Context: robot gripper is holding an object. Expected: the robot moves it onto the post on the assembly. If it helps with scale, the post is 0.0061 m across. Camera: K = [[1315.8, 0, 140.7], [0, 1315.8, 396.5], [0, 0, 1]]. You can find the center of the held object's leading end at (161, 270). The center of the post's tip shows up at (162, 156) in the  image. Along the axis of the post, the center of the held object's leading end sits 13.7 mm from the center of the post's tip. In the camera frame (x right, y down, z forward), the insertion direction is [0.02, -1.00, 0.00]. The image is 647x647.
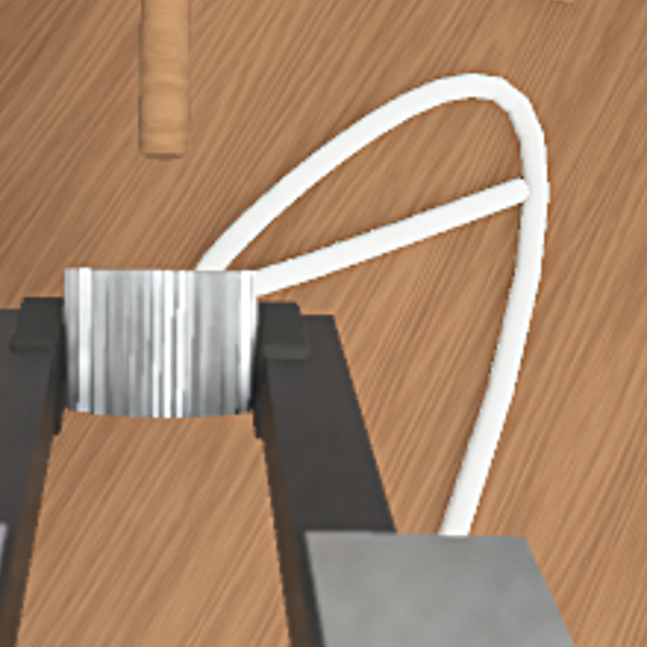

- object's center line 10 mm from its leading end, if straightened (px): (159, 352)
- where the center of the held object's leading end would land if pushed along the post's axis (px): (163, 158)
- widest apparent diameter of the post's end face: 40 px
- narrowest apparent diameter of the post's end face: 7 px
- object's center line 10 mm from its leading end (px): (159, 352)
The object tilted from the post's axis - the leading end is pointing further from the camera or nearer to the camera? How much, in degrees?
nearer, 6°
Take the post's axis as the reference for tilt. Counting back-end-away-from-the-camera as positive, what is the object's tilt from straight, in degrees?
6 degrees
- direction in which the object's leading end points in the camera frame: [0.02, -0.99, -0.10]
